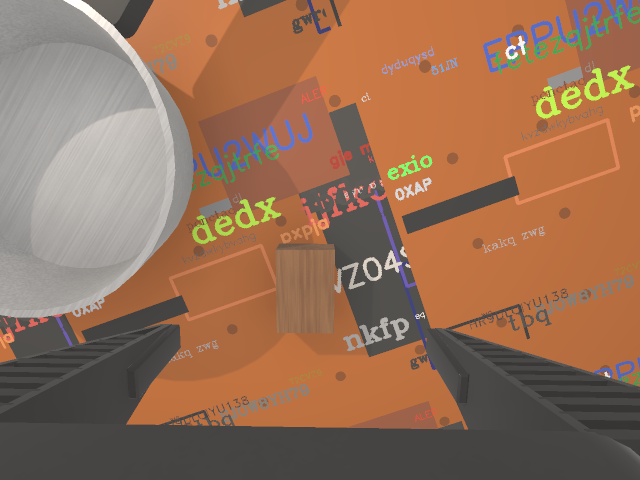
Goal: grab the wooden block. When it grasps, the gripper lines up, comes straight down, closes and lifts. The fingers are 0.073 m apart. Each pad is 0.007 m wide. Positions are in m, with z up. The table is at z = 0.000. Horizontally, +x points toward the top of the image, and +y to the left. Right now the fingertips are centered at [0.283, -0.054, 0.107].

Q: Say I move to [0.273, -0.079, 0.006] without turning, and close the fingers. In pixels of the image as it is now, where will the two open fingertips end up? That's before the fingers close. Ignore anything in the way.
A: [291, 279] and [419, 280]

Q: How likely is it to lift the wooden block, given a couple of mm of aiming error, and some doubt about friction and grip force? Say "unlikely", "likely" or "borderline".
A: unlikely

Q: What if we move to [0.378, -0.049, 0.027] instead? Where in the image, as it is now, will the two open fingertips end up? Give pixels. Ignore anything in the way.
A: [221, 73] and [377, 75]

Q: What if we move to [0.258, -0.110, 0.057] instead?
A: [352, 341] and [518, 343]

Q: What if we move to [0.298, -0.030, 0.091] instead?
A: [122, 274] and [340, 277]

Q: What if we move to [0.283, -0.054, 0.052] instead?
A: [227, 283] and [391, 286]

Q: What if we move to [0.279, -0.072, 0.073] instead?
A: [259, 308] and [447, 311]

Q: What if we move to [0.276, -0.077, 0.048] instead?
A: [278, 295] and [437, 298]
